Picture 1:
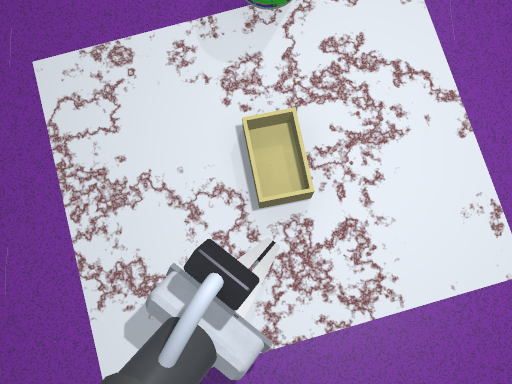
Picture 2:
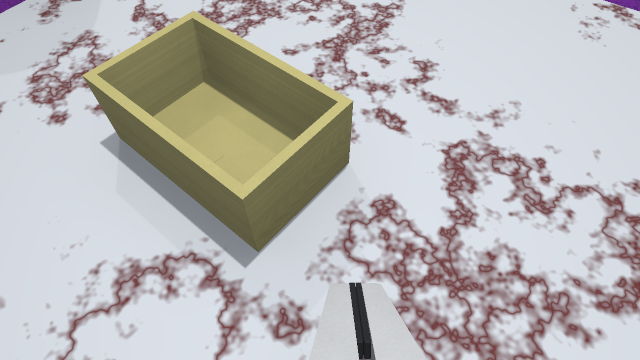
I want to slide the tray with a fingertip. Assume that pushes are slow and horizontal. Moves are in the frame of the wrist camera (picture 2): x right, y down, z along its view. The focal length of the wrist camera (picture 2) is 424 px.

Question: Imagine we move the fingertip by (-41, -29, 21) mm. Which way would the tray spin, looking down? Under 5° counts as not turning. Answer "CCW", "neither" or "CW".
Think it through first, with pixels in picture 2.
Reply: The push goes from (354, 289) to (240, 197).
In picture 2, it goes mostly left.
The center of mass is at (224, 127).
The push's line passes below the center of mass.
Pushing left, below the center of mass, turns it clockwise.
Answer: CW
